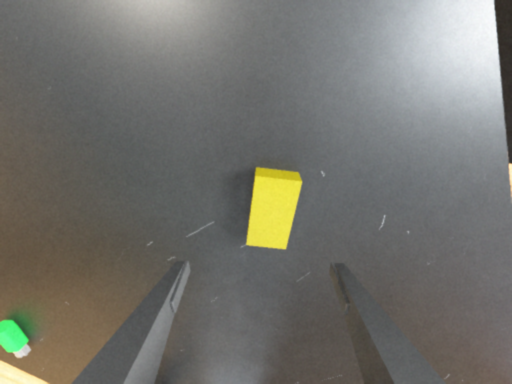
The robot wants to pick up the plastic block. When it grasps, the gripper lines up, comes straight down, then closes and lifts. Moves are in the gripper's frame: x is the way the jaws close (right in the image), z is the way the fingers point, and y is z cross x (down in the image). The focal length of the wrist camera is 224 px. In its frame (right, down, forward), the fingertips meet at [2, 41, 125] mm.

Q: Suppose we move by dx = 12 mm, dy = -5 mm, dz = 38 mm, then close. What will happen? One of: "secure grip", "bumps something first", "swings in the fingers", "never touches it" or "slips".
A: never touches it
